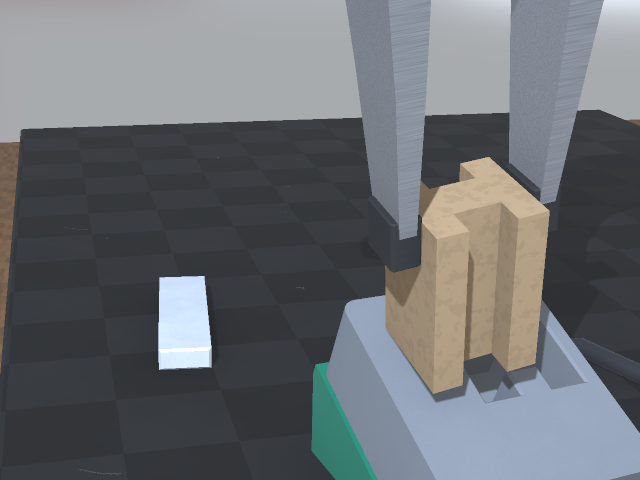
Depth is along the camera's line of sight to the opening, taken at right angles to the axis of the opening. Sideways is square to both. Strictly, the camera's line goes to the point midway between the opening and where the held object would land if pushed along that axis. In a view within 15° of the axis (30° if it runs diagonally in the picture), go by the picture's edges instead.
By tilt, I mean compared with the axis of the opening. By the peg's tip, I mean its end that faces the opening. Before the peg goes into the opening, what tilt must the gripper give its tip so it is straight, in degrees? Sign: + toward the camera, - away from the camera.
-2°
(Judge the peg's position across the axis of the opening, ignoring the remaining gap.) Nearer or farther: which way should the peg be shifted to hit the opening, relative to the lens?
Farther
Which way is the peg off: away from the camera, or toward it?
toward
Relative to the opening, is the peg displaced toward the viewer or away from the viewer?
Toward the viewer
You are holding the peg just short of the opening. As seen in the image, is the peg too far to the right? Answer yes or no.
No
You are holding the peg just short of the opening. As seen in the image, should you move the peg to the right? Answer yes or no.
Yes
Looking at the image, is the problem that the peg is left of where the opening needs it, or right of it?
It's left of it.
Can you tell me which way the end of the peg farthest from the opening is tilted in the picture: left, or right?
Left
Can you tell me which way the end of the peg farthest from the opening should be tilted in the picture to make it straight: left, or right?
Right
